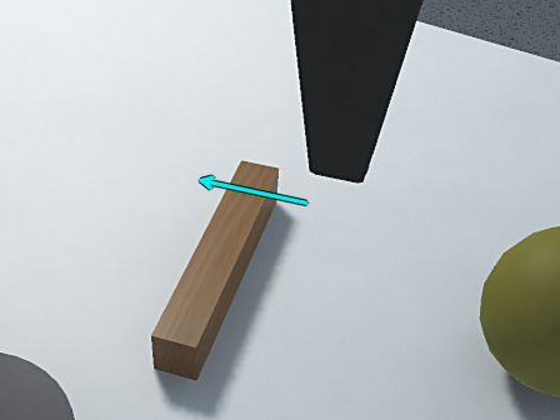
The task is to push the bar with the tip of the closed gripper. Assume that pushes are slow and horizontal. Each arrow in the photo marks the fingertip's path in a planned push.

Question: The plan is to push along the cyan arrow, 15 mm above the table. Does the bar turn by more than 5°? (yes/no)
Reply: yes
